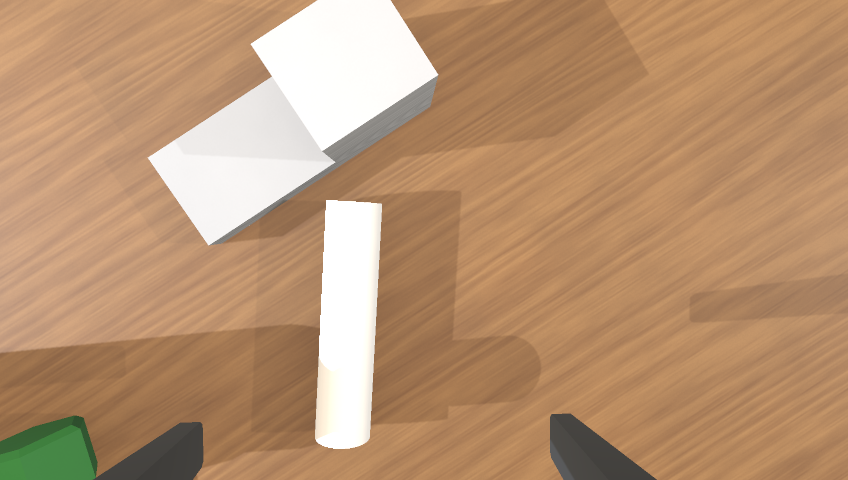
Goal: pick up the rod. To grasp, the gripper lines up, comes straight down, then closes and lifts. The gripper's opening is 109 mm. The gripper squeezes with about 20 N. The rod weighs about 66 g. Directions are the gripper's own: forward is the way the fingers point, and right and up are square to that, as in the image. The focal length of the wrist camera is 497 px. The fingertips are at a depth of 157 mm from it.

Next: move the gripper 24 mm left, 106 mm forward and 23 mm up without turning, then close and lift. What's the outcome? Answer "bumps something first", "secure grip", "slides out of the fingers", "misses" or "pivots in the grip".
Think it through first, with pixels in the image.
Open fingertips: (235, 307) and (445, 304)
Their height above the table: 6 mm
Way in: clear.
The fingers overlap it by 22 mm from their tips.
Width at the pads: 27 mm
Once gripped, the pads press on it head-on.
Weight: about 66 g
Center of mass: (348, 320), 6 mm horizontally from the middle of where it's gripped
The pads can hold that.
Answer: secure grip
